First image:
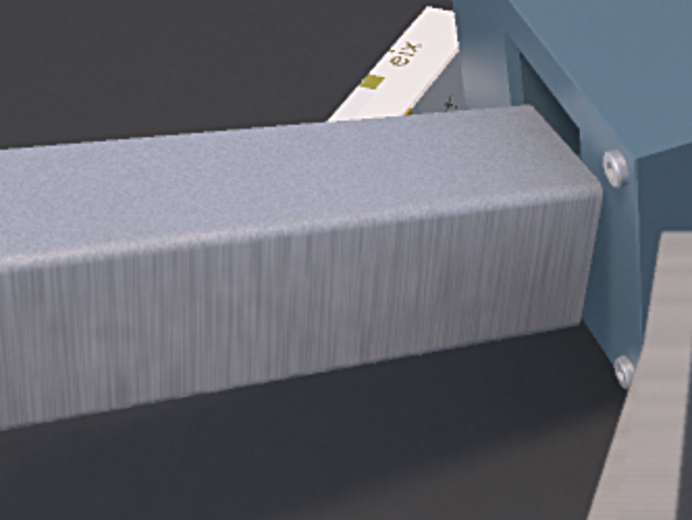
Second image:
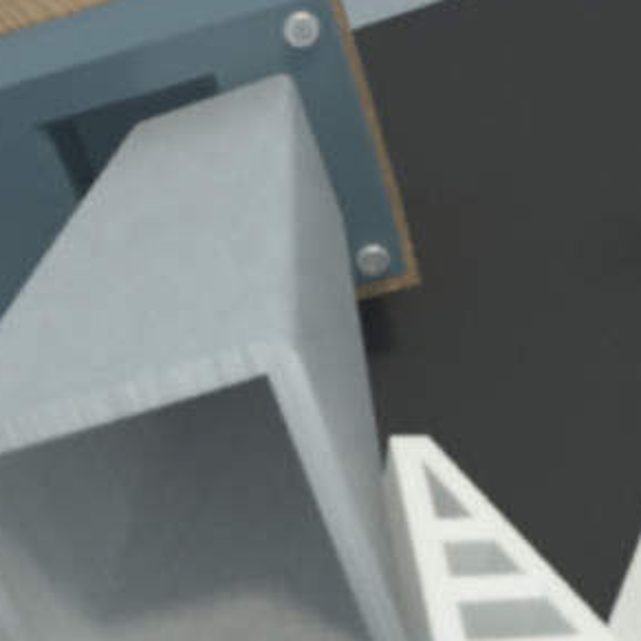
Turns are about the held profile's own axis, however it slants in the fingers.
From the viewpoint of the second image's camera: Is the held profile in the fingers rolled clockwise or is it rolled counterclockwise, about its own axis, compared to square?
counterclockwise
